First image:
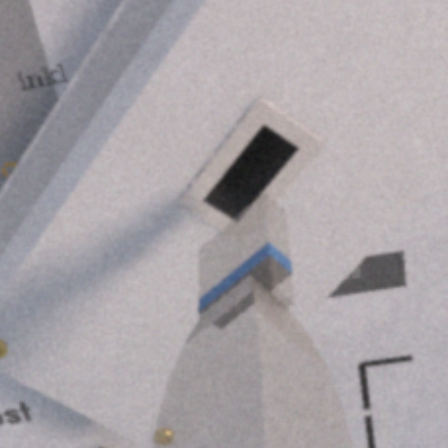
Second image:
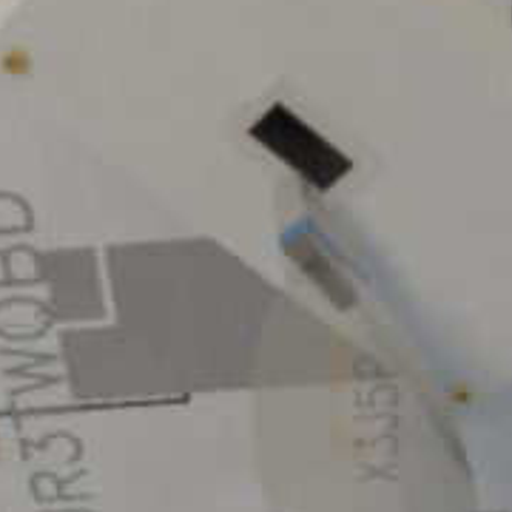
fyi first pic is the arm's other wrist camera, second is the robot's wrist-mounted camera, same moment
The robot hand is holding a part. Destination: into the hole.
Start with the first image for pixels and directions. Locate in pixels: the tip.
[241, 229]

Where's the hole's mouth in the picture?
[250, 175]

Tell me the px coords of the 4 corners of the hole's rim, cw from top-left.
[264, 126], [297, 148], [237, 220], [204, 200]

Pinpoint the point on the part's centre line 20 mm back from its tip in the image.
[244, 302]

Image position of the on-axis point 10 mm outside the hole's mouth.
[250, 203]

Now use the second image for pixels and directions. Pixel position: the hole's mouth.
[301, 148]

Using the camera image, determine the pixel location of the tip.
[312, 208]

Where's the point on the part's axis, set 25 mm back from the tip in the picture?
[332, 301]

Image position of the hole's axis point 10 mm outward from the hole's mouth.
[305, 178]

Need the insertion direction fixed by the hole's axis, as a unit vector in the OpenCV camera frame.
[-0.05, -0.68, 0.73]

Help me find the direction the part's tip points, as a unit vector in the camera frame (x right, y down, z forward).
[-0.10, -0.67, 0.73]

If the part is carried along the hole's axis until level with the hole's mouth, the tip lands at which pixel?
[306, 156]

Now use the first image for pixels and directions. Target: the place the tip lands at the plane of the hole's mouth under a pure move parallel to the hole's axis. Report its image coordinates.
[241, 180]

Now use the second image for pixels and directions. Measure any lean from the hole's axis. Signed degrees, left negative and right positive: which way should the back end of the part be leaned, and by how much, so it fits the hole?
-3°

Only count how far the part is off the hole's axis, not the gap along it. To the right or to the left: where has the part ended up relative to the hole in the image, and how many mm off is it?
To the right, 0.6 mm

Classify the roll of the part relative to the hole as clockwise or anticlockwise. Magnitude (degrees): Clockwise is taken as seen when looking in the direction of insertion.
9 degrees clockwise

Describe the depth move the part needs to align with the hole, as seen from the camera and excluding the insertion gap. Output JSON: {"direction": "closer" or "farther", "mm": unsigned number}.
{"direction": "closer", "mm": 1.7}

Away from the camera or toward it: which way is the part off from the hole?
away

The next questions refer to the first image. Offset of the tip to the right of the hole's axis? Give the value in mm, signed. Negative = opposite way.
-1.6

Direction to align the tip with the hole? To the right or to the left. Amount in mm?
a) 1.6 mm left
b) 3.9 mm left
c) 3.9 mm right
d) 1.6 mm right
d
